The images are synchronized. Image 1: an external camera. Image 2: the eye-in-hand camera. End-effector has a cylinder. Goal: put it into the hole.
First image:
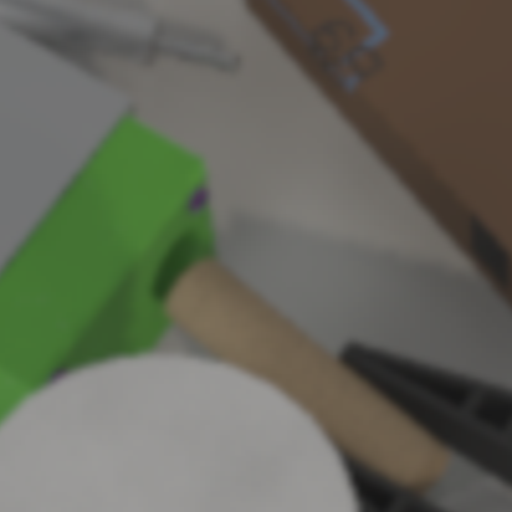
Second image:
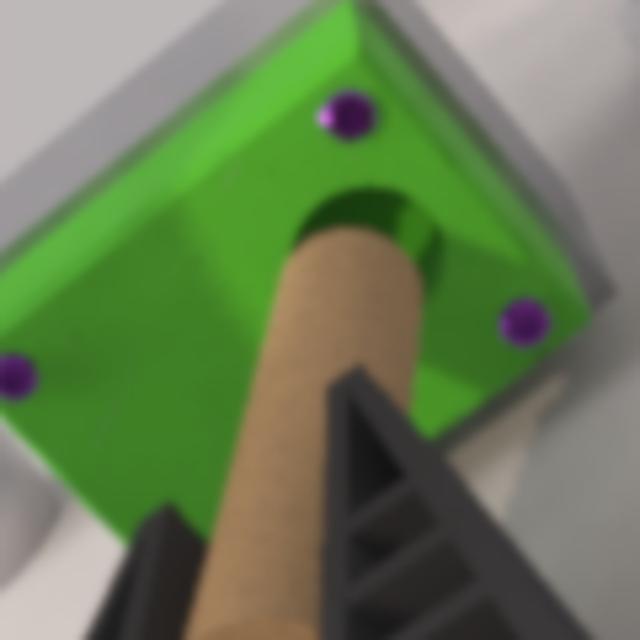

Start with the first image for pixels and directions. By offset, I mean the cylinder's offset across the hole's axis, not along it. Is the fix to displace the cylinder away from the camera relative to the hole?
Yes
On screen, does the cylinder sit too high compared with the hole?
No
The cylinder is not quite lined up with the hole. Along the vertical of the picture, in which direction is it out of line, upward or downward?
Downward
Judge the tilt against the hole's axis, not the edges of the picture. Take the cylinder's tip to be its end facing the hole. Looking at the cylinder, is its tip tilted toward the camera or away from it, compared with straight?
away
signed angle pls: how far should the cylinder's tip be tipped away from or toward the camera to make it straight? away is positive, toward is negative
-4°
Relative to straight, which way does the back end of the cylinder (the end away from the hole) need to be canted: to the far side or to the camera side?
Far side
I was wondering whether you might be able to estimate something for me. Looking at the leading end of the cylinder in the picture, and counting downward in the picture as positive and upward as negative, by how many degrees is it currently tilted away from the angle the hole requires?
-9°
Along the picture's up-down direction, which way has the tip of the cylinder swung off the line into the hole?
Upward
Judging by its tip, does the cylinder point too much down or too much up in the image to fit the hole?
up
